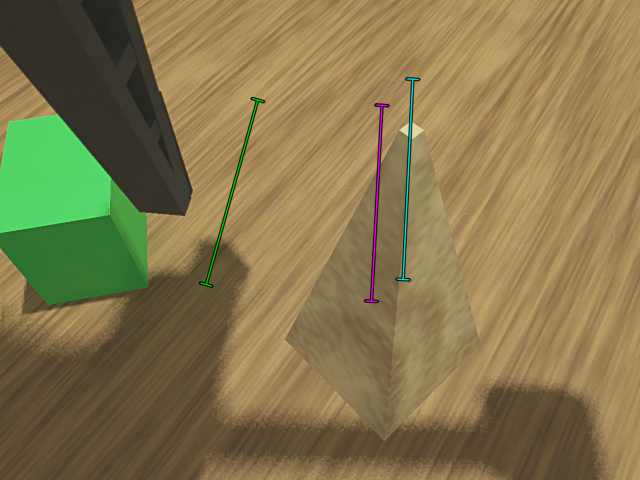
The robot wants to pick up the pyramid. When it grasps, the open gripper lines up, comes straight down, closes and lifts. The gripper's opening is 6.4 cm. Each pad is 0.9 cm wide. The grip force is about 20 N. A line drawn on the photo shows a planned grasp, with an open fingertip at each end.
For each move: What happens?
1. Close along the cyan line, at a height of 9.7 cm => It's held firmly, and lifts cleanly.
